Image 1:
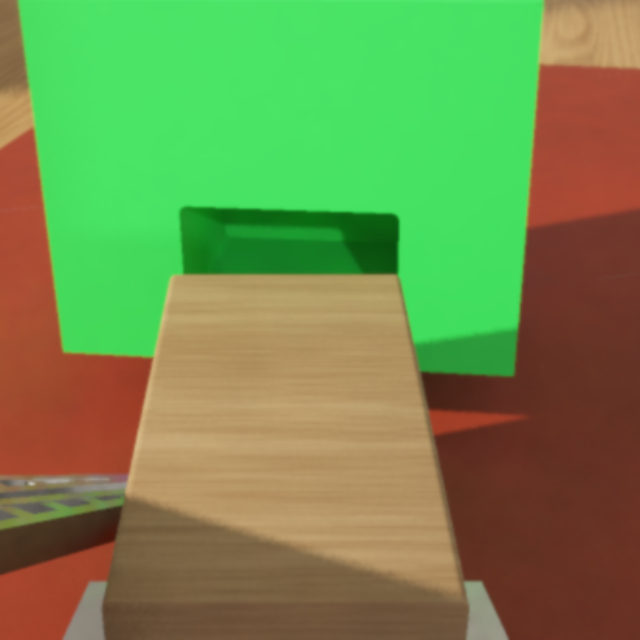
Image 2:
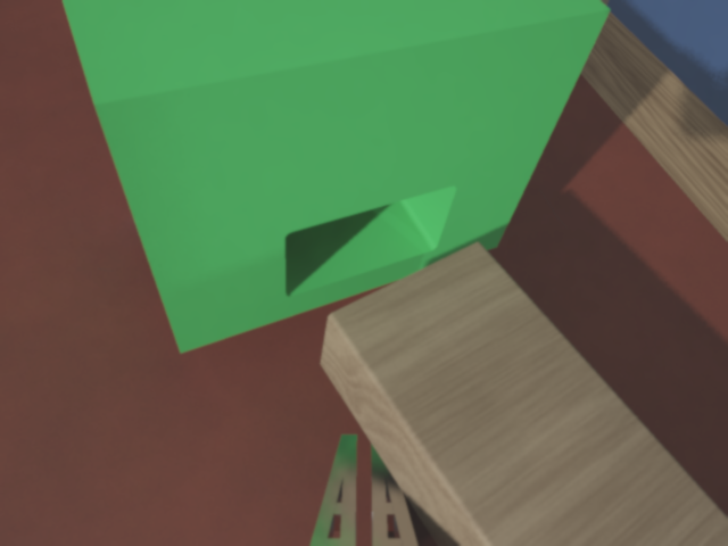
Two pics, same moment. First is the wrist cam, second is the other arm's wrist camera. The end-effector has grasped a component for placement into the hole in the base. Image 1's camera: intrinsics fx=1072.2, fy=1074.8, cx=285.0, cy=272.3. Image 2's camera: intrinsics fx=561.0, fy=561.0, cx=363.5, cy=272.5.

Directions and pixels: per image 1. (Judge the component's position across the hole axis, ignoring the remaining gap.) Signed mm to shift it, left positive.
3 mm
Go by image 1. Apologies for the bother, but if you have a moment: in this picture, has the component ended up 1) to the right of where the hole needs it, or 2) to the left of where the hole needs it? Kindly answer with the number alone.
1
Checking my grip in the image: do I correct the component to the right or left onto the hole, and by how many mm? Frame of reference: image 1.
Left, 3 mm
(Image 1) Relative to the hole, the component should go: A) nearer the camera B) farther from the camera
A
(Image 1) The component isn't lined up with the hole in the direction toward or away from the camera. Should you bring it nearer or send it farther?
Nearer
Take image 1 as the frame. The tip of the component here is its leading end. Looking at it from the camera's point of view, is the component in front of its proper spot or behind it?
behind
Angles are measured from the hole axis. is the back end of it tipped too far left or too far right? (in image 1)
right
